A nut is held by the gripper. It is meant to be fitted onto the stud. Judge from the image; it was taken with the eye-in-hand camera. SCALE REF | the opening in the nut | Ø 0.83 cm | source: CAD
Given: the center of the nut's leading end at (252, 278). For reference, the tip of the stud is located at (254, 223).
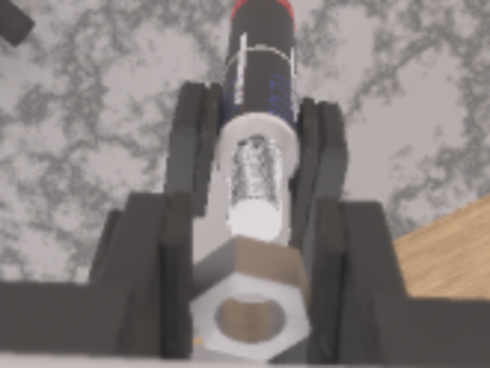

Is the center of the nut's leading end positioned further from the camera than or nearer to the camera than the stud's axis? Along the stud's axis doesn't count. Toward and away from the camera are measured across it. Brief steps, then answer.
Leading end at (252, 278), stud at (254, 223)
Gap along the axis ≈ 23.8 mm
Pushed straight on, it lands at (255, 193)
Its miss has a component of 30.4 px nearer to the camera
Scale that way ≈ 6.42 px/mm
Offset = 30.4 / 6.42 = 4.7 mm
Answer: nearer
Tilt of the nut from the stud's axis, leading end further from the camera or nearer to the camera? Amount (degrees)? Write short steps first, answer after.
If it were straight, the nut would be seen about 30° from end-on
It's seen about 43° from end-on
Its tail end leans 43 - 30 = 13° further from the camera, so its leading end points nearer to the camera
Answer: nearer, 13°
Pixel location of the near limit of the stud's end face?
(255, 199)
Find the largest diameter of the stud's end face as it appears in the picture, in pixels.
54 px
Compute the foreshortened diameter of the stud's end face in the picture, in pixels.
48 px
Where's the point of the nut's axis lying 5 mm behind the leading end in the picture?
(250, 308)
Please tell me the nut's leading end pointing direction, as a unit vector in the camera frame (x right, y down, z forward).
[0.04, -0.71, 0.70]
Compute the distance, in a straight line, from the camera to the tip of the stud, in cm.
14.3 cm
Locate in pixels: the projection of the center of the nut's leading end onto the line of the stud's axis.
(251, 312)
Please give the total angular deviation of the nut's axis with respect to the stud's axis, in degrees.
13°
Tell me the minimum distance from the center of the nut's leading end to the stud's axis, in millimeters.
4.7 mm
